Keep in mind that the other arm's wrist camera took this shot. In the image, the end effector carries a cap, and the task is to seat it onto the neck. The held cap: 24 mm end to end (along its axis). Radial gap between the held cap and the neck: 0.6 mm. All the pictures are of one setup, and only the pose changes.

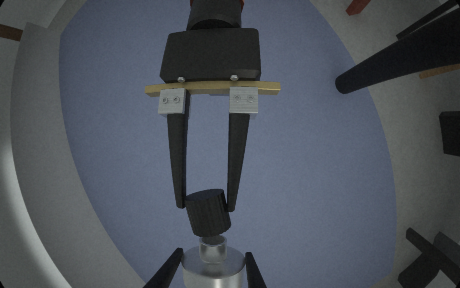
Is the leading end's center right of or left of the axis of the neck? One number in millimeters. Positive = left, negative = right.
0.6
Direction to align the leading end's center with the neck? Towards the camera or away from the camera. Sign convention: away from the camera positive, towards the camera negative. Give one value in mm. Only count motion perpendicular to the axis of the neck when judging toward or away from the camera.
5.4

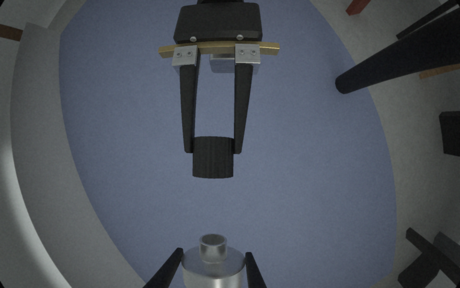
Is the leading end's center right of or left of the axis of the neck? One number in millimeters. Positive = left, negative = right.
0.3
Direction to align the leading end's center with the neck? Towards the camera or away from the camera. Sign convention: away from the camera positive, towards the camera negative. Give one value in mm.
3.1

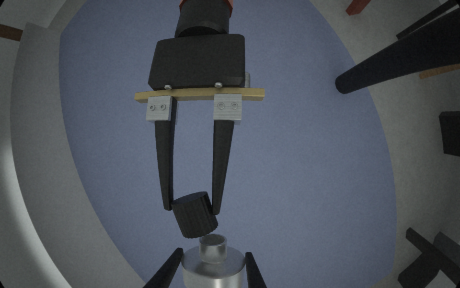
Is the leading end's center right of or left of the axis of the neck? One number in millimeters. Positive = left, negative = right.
8.9
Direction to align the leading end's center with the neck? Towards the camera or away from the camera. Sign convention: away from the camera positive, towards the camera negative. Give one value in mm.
1.2

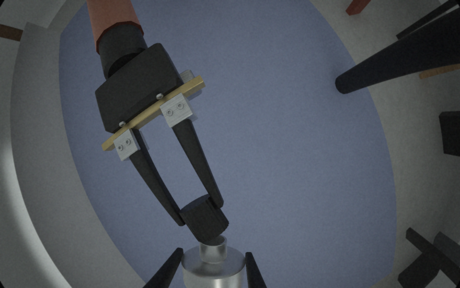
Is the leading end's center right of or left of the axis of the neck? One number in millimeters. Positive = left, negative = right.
0.0
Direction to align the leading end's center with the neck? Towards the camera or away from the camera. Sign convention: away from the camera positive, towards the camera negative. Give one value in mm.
-0.3

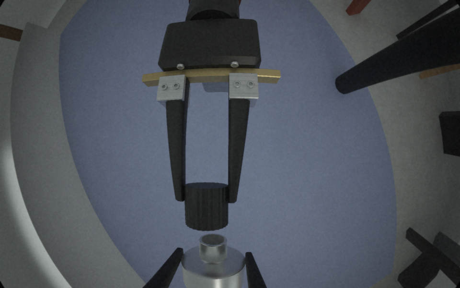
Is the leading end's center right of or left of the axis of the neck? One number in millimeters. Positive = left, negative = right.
4.1
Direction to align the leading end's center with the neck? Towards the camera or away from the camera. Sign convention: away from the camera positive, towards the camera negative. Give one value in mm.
12.5

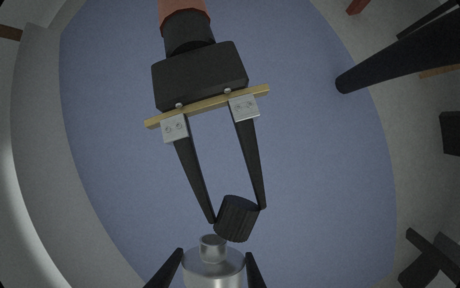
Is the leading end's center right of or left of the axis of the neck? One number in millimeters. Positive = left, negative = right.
-12.6

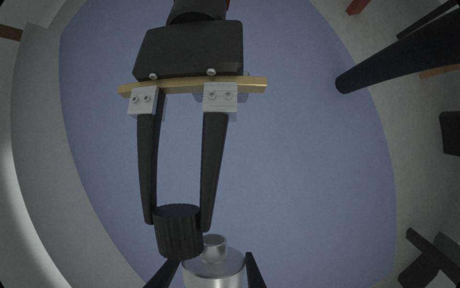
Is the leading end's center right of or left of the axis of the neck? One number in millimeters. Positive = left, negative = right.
20.6
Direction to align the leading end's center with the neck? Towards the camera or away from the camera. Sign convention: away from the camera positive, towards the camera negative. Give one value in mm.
24.4

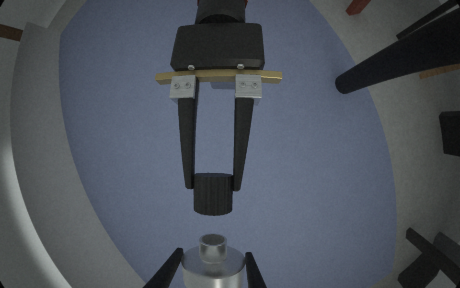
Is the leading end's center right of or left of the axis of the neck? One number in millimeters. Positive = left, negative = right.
0.0
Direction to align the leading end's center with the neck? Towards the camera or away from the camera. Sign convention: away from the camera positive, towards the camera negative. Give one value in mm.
0.0
